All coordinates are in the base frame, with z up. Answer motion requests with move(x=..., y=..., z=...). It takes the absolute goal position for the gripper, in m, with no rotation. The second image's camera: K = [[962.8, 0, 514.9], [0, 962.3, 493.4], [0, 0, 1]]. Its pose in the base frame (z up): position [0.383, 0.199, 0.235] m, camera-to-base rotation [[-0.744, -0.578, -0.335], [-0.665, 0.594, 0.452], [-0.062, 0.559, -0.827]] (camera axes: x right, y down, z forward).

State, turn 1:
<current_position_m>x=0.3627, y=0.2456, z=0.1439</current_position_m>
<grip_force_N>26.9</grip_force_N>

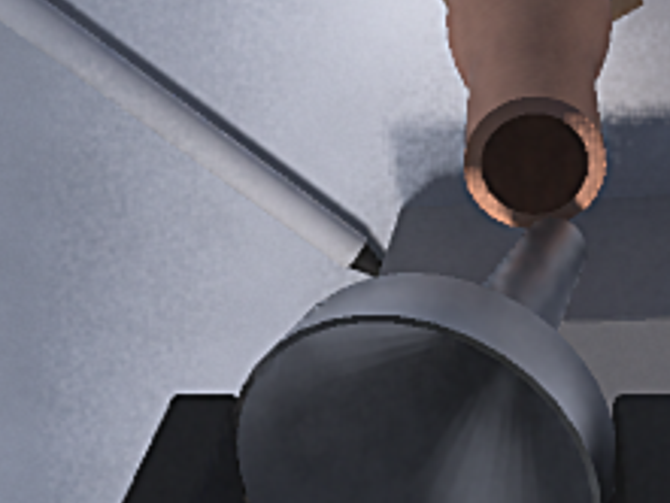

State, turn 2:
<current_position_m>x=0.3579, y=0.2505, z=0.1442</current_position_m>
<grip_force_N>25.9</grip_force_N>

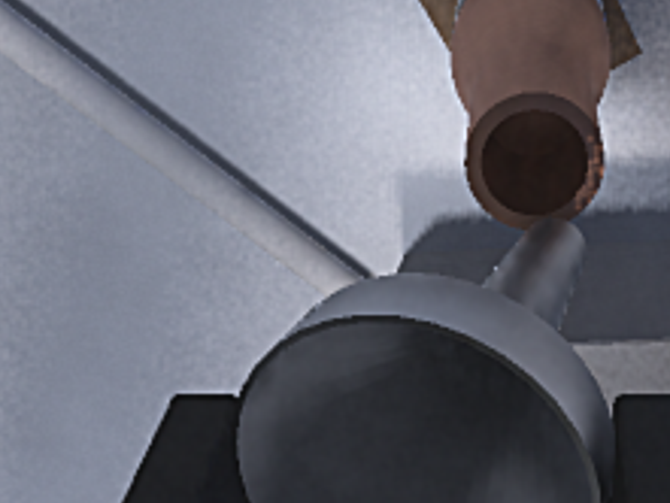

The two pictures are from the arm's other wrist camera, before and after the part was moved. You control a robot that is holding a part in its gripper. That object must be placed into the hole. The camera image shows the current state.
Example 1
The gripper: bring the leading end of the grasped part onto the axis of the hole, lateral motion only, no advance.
move(x=0.3685, y=0.2434, z=0.1457)
